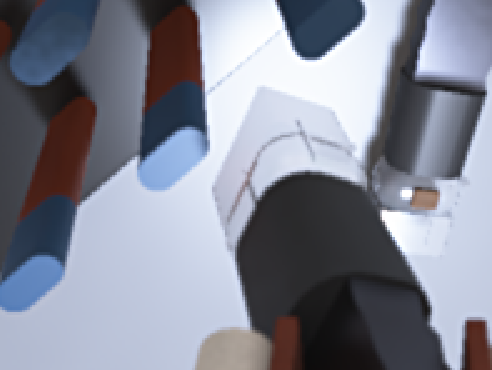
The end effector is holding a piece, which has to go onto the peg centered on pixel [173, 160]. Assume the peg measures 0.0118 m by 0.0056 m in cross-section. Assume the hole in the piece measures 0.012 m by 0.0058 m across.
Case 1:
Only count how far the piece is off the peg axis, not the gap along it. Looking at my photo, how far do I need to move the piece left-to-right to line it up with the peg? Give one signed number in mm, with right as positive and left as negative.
-14 mm
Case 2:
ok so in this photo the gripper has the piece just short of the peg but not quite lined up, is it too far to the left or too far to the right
too far to the right
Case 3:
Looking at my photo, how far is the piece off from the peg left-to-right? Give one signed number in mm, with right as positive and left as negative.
+14 mm
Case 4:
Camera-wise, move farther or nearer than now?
Farther
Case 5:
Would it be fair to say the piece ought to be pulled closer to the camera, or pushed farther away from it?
pushed
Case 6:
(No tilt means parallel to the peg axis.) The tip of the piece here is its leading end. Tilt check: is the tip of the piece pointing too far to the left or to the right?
left
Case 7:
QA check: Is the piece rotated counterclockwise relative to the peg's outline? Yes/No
Yes
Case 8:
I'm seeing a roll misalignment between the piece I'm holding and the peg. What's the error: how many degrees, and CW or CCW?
25° CCW
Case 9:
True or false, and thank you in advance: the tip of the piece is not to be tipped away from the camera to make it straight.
False
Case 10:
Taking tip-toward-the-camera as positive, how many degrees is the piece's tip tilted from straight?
7 degrees
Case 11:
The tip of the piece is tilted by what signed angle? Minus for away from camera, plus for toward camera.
+7°
